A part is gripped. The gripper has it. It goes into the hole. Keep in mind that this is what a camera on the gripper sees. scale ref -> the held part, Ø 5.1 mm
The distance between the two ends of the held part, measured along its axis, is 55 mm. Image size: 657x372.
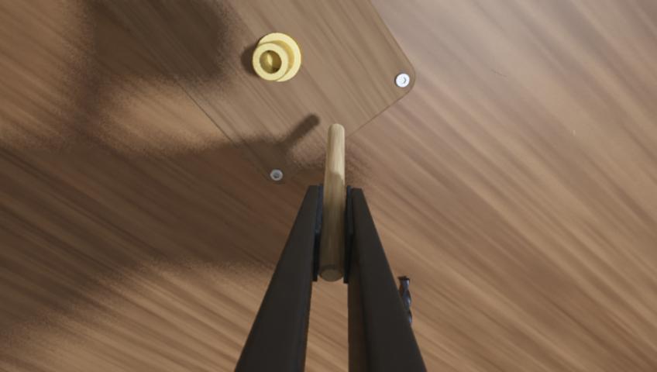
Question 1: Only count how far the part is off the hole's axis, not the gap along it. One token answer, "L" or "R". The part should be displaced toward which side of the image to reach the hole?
L

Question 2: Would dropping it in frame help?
No

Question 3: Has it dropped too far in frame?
Yes

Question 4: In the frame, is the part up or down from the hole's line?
It's down from the line in the frame.

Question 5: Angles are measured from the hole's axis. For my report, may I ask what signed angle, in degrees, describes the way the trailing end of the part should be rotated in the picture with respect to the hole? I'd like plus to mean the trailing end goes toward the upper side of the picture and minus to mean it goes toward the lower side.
+13.7°

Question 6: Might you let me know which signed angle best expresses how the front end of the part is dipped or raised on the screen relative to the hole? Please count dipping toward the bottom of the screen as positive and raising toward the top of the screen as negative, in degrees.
-13.7°
